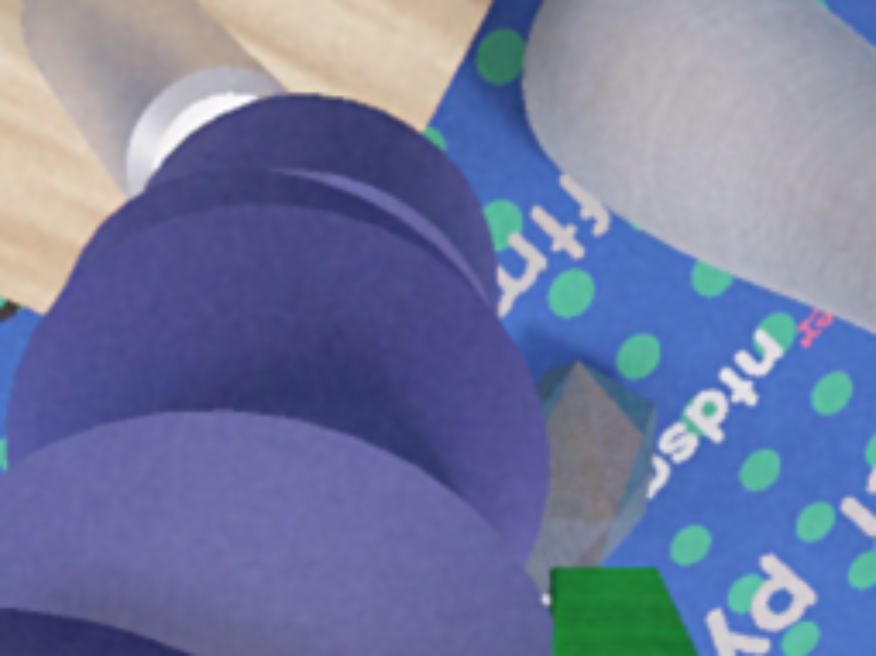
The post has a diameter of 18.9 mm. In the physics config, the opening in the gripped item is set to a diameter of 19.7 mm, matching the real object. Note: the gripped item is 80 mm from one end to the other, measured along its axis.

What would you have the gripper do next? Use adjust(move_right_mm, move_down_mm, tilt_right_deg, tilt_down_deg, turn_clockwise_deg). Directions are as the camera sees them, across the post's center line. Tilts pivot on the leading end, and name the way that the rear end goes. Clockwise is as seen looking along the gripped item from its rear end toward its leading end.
adjust(1.8, 1.7, 21, 1, 0)
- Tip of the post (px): [230, 175]
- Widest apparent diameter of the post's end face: 159 px
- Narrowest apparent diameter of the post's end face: 150 px
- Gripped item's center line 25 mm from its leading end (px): [289, 409]
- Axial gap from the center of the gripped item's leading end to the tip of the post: 32 mm
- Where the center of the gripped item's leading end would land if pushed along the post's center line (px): [210, 160]
